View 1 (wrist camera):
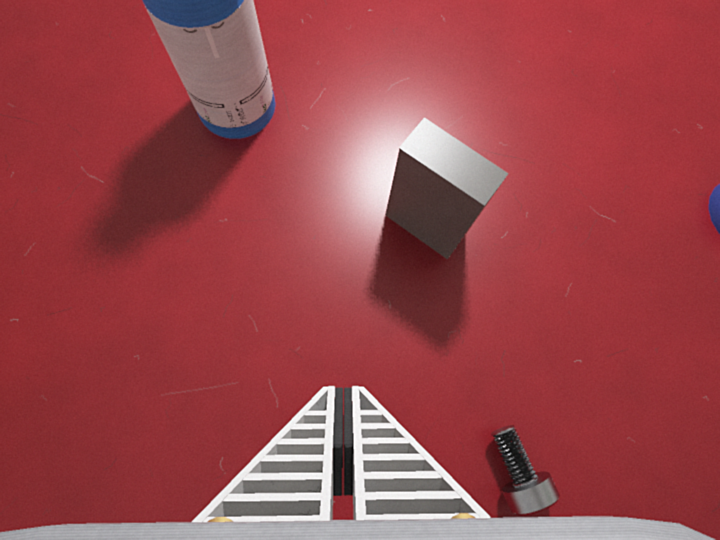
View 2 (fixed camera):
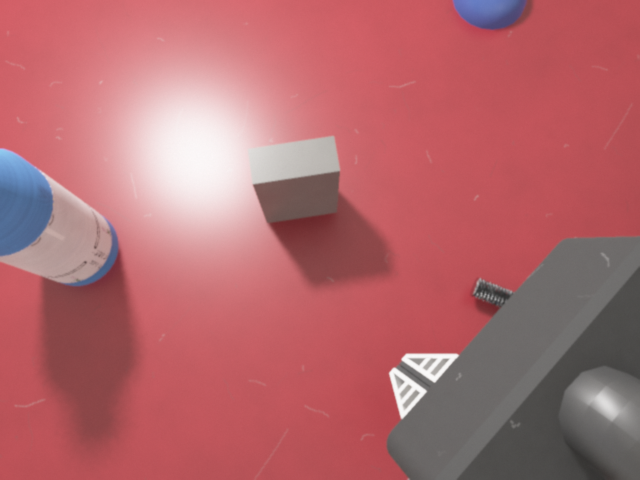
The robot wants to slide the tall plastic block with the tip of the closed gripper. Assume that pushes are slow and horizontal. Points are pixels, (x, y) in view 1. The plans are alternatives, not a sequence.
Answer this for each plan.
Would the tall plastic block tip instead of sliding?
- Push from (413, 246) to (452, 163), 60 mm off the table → Yes.
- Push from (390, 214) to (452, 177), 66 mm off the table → Yes.
